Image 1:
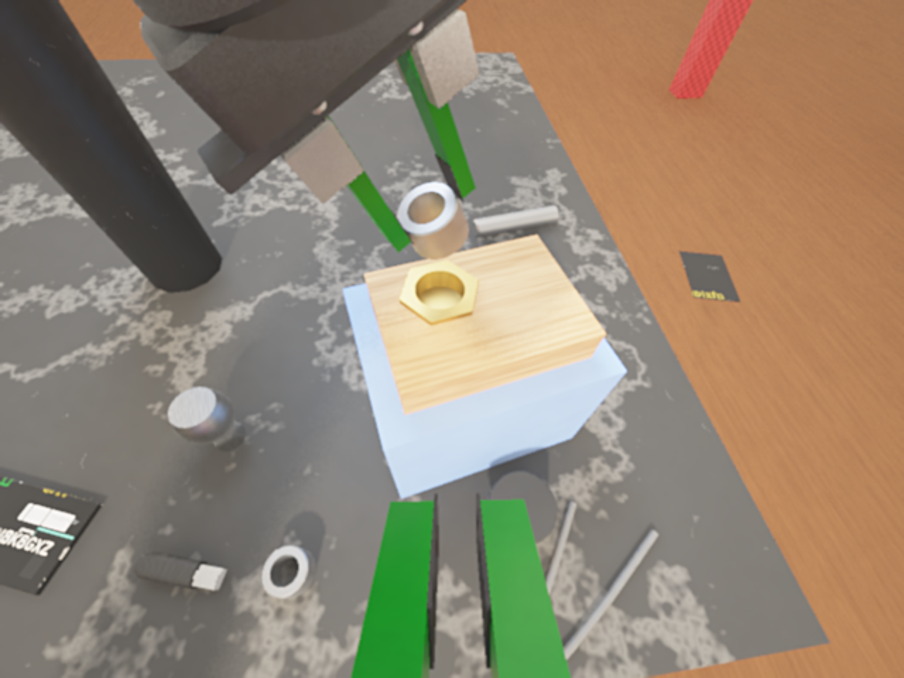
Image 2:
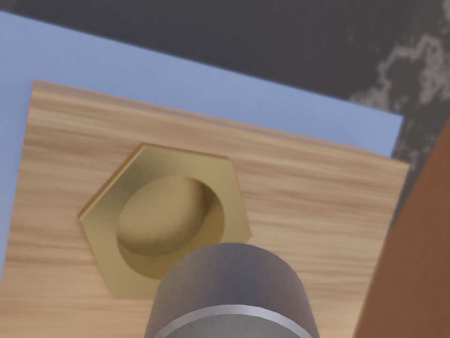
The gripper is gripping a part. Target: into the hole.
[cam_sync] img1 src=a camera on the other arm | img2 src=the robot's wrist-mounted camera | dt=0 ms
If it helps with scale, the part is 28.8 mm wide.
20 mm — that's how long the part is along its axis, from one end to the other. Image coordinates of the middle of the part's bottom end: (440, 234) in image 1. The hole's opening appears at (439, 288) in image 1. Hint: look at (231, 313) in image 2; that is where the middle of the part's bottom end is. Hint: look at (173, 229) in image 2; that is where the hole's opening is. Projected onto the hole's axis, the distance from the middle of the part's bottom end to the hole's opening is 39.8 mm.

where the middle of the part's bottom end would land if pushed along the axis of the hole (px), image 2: (173, 229)
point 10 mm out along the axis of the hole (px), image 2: (184, 245)
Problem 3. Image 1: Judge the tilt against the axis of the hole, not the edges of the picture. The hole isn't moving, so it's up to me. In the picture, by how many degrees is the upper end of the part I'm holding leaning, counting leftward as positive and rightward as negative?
19°
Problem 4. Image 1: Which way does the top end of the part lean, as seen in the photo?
Left
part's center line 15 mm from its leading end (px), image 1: (429, 214)
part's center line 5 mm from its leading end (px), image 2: (231, 330)
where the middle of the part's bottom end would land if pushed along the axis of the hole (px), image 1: (439, 288)
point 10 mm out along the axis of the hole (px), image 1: (439, 276)
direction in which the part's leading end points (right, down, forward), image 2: [0.00, -0.28, 0.96]
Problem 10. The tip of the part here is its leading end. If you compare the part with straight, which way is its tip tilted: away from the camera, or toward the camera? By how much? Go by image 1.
Away from the camera, 12 degrees
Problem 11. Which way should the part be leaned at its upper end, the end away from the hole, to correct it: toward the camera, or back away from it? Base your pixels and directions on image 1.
Back away from it
